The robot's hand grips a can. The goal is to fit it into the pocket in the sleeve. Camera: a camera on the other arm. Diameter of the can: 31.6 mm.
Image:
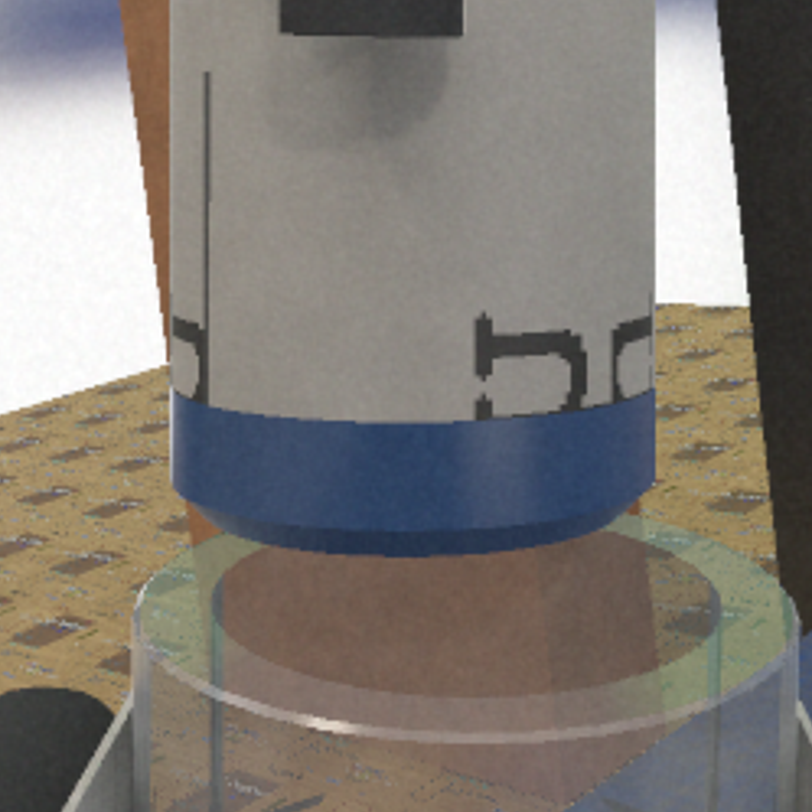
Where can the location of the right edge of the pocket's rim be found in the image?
(718, 593)

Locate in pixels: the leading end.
(414, 501)

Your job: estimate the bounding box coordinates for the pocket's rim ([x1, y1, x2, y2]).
[211, 513, 722, 696]

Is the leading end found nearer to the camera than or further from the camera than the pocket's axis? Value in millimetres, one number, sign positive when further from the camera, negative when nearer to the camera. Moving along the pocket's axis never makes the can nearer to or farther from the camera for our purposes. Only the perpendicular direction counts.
-0.9

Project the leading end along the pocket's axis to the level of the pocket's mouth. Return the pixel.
(412, 595)

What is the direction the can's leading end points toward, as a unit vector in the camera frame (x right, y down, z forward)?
[0.00, 1.00, -0.01]

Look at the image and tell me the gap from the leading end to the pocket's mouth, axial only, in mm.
6.3

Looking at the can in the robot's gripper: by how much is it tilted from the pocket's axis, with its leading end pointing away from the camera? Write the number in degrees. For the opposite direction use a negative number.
-4

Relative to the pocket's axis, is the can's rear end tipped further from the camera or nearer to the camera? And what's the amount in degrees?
4° further

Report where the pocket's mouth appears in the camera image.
(466, 591)

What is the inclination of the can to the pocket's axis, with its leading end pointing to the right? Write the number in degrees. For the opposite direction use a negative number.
1

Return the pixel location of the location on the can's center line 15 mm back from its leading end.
(414, 273)
